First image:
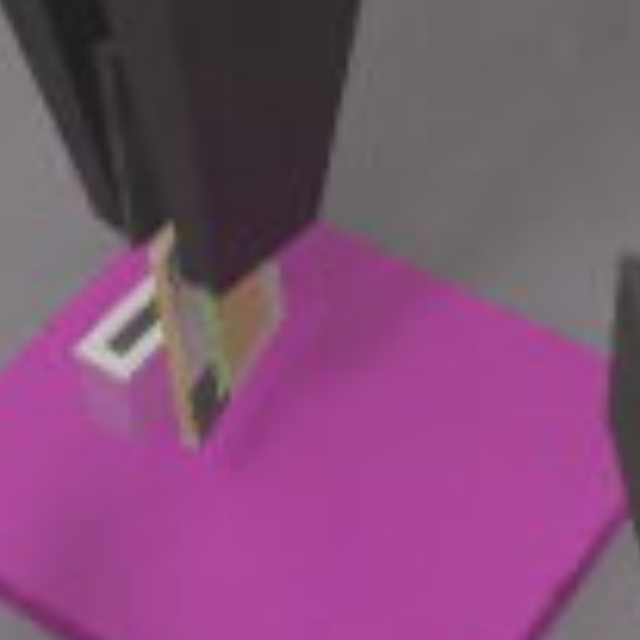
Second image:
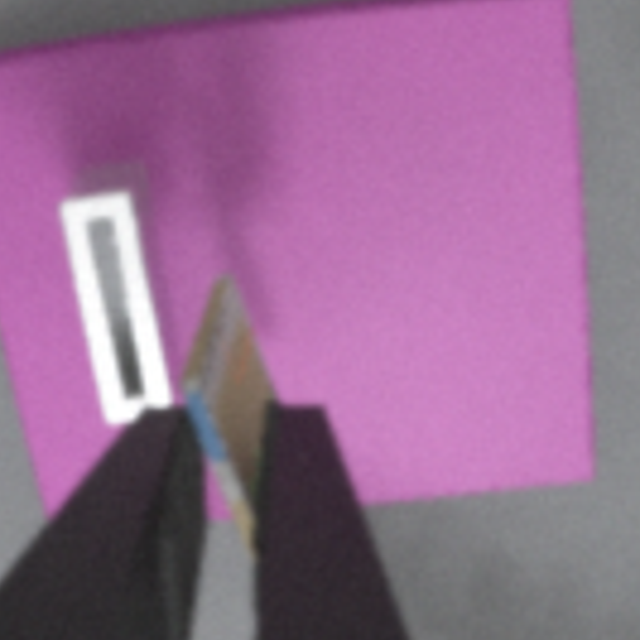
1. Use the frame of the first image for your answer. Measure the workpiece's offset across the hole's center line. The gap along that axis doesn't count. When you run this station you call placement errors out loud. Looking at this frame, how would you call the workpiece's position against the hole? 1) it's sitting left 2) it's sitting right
2
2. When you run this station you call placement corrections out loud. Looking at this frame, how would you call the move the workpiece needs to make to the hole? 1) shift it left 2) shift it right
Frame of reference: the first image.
1
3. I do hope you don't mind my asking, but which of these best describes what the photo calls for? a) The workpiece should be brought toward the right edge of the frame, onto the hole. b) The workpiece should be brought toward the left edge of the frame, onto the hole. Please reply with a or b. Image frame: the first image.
b
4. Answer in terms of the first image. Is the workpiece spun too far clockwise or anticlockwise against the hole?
anticlockwise
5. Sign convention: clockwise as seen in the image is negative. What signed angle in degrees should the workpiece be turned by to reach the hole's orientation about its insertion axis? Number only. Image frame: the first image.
-11
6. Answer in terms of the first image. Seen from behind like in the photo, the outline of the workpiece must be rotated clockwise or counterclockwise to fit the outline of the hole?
clockwise
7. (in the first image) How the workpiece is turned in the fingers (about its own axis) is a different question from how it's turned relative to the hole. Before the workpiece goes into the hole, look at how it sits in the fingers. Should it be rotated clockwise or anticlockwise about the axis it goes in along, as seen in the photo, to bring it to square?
It should be rotated clockwise.
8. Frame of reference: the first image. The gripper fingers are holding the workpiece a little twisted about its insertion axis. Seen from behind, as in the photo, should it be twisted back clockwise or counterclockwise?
Clockwise
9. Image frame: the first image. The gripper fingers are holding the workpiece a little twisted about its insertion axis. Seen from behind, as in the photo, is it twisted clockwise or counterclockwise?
Counterclockwise
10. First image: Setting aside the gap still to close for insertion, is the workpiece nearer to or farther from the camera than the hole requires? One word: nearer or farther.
nearer
